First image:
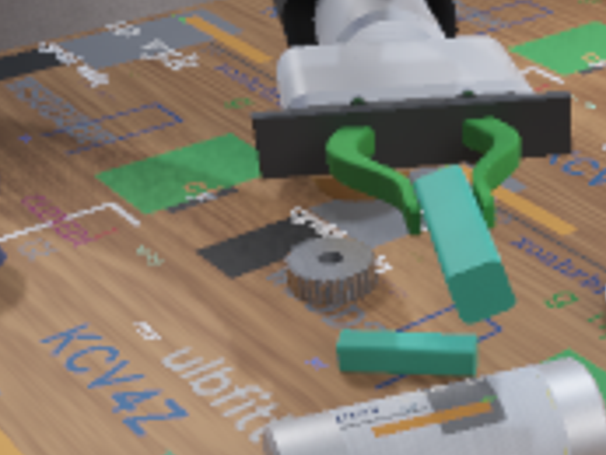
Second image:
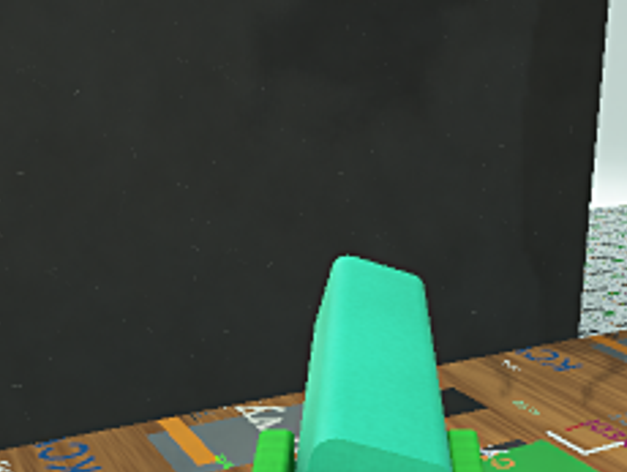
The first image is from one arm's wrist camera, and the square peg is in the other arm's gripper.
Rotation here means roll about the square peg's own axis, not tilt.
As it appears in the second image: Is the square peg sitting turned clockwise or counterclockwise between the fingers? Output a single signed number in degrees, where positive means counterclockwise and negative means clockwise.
-17

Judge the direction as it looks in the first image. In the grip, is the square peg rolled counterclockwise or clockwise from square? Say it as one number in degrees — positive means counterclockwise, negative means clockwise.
17

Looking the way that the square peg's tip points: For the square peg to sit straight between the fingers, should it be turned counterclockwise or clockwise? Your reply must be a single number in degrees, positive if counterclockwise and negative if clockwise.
17

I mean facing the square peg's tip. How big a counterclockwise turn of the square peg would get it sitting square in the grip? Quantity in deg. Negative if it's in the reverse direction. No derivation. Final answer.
-17

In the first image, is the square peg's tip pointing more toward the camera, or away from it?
Toward
